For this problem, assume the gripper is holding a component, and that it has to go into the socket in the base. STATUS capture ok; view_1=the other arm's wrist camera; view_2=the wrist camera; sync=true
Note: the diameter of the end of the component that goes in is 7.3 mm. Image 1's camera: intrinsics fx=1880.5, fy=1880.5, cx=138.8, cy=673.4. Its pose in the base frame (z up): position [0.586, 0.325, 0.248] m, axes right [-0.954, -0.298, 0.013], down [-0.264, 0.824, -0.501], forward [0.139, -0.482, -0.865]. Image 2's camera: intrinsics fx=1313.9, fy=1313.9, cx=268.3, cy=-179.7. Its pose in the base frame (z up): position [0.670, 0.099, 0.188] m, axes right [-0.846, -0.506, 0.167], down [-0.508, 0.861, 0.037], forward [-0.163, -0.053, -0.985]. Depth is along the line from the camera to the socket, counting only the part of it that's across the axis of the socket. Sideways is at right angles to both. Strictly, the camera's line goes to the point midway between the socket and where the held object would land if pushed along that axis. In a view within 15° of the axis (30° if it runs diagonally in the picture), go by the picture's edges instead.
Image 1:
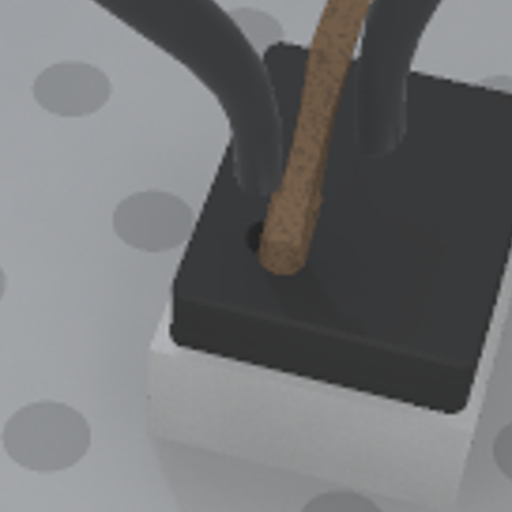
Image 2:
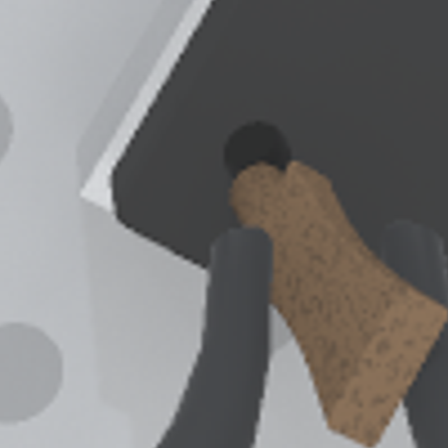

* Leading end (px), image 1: (281, 257)
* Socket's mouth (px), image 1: (272, 239)
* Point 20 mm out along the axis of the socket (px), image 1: (282, 141)
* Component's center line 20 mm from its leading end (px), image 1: (305, 161)
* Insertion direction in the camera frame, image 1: [-0.01, 0.50, 0.87]
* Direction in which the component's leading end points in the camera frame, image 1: [-0.11, 0.49, 0.86]
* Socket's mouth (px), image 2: (257, 155)
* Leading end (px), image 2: (259, 192)
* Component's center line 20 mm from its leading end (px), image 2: (305, 256)
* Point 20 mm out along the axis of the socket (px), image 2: (286, 210)
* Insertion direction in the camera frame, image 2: [-0.17, -0.04, 0.99]
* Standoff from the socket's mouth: 0.5 mm
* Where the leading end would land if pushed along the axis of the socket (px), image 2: (258, 191)
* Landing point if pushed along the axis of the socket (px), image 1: (281, 260)
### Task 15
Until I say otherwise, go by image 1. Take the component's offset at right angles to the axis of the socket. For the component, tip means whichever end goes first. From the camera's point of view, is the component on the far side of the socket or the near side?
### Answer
The near side
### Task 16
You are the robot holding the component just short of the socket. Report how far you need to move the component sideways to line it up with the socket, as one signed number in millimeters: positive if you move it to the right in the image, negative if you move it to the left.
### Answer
-1.7 mm
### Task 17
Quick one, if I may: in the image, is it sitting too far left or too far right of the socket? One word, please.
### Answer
right
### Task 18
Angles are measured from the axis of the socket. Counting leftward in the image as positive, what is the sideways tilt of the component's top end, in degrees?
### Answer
-5°
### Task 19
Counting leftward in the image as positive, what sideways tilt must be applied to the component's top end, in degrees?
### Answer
5°
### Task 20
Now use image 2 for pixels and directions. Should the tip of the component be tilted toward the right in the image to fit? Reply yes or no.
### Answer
yes
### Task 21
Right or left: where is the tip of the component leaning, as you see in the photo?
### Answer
left
